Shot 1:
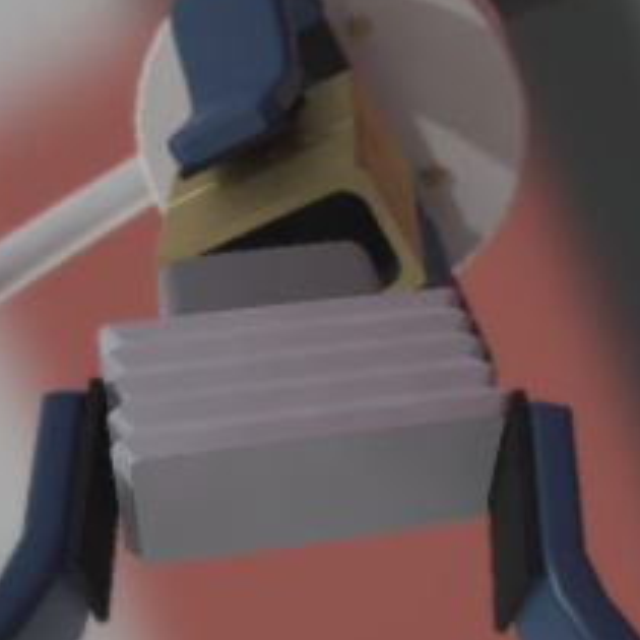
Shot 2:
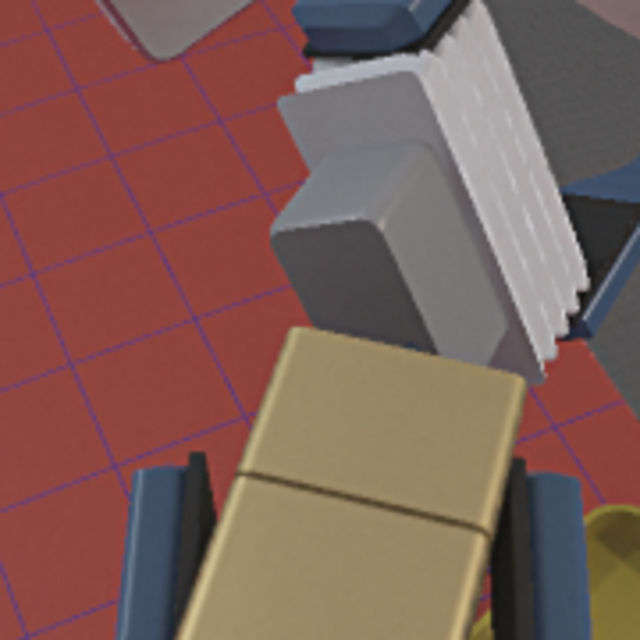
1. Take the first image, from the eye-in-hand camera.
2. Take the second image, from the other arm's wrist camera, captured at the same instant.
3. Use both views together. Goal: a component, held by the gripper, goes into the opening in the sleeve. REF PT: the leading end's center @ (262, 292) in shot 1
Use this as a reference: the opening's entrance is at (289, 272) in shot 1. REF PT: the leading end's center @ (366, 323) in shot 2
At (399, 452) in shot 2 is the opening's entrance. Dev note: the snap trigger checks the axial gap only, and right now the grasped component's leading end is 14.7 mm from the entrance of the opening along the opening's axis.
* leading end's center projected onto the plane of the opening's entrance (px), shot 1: (266, 233)
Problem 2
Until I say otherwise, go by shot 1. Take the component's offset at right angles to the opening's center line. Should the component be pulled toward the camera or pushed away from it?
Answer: pushed
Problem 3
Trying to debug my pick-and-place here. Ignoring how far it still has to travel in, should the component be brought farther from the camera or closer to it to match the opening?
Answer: Farther
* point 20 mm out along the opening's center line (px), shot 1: (286, 357)
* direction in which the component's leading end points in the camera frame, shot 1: [-0.20, -0.72, 0.66]
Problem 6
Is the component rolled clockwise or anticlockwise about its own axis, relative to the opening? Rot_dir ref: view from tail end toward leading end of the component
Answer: clockwise
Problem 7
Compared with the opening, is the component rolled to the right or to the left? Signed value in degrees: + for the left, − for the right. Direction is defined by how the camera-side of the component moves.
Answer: -29
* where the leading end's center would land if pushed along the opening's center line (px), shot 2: (328, 437)
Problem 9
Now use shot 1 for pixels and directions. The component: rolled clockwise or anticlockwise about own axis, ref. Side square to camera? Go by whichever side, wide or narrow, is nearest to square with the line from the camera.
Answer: clockwise
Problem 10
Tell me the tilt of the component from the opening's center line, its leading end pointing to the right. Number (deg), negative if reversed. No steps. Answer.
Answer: -12
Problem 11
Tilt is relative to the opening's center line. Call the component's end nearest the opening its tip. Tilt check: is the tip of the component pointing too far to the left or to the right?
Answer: left
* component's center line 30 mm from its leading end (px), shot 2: (464, 171)
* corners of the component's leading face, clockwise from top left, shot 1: (161, 260), (360, 239), (354, 323), (167, 344)
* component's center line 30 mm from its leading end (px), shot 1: (310, 457)
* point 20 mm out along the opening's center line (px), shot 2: (445, 297)
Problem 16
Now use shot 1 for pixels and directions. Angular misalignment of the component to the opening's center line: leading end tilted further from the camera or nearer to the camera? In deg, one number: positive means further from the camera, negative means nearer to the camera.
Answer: -3
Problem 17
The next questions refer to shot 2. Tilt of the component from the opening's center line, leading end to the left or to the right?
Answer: left
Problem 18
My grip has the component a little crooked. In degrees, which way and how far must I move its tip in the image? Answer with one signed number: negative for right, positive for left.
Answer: -10°
